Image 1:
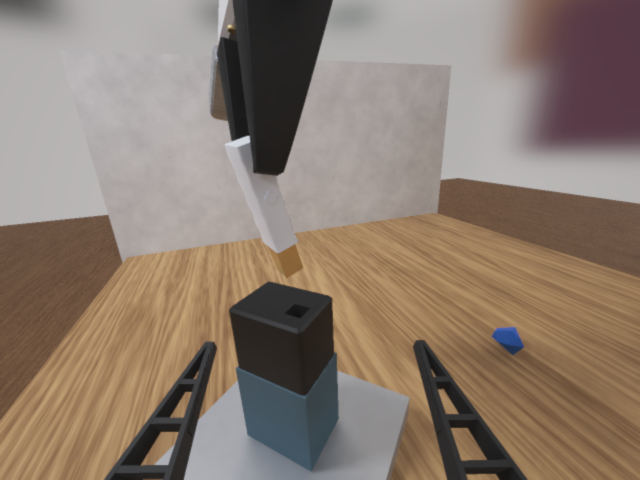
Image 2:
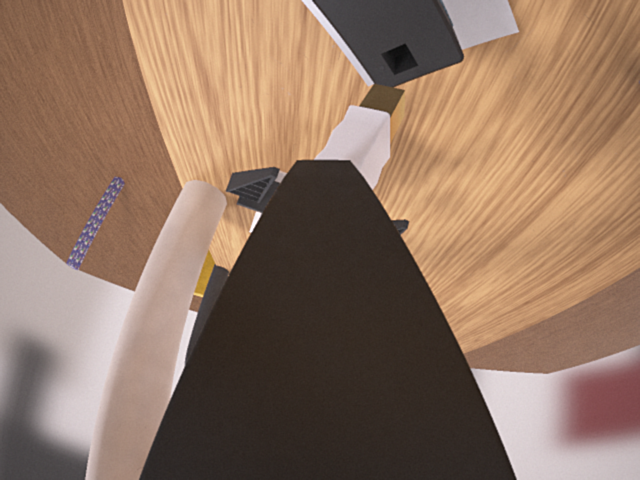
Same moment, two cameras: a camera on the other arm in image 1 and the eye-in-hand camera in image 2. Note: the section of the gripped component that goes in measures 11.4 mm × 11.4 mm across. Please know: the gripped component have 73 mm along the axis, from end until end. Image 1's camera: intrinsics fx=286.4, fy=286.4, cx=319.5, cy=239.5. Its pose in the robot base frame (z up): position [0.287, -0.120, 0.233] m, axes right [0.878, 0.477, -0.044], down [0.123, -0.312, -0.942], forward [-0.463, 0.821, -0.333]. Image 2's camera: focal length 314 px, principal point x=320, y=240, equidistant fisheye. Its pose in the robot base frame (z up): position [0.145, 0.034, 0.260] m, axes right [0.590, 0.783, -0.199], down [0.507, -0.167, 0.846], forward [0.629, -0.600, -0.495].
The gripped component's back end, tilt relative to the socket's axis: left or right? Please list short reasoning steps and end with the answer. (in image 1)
Tip at x=290, y=269
50 mm back along its center line: x=260, y=189
If it were straight, that would be at x=282, y=181
The difference has a component of 22.3 px left
At about 2.03 px/mm, that's 22.3 / 2.03 = 11.0 mm
Its back end leans asin(11.0 / 50) = 13° that way, so its tip points right
=> left
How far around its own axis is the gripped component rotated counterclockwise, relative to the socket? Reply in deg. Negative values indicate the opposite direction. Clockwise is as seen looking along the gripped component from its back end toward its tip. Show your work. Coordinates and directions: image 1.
Across its tip, its midline runs from x=282, y=274 to x=298, y=264
Matched to the socket, that would run from x=285, y=275 to x=295, y=263
So it's rolled about 29° clockwise
=> -29
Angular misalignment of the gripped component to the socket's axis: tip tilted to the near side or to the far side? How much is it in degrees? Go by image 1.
10 deg to the far side
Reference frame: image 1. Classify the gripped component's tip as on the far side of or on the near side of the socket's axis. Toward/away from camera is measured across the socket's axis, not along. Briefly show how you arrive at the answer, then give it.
Image 1: tip at x=290, y=269, socket at x=297, y=310
Image 2: tip at x=389, y=99, socket at x=399, y=59
Let g be the gap along the axis, d the offset away from image 1's camera, and s the offset to the right in image 1
s ≈ -2.1 mm
In image 1 it looks 23.3 mm out along the axis: 0.84 g + 0.54 d = 23.3
In image 2 it looks 14.5 mm out along the axis: 0.43 g - 0.82 d + 0.38 s = 14.5
Solving: g = 29.7 mm, d = -3.1 mm
=> near side
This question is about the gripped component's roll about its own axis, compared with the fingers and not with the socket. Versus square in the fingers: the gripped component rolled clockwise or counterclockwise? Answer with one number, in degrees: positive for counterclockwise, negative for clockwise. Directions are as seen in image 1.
3
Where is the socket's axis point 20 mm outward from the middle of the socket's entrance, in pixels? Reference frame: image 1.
x=295, y=281
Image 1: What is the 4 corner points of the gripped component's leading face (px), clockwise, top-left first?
x=278, y=270, x=293, y=261, x=303, y=268, x=286, y=278
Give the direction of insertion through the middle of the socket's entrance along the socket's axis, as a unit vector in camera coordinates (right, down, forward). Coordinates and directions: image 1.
[0.04, 0.94, 0.33]
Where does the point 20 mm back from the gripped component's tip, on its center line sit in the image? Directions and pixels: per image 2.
x=369, y=133
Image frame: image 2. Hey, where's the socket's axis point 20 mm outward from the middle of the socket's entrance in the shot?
x=399, y=81
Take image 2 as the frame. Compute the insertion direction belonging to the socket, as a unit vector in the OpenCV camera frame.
[0.20, -0.85, 0.49]
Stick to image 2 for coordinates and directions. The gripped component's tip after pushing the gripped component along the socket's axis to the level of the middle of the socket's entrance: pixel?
x=392, y=63
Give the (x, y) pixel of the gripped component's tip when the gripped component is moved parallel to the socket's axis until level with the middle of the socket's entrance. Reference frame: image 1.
x=294, y=314
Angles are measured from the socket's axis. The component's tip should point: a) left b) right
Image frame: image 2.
a
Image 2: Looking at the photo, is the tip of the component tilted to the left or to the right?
To the right.
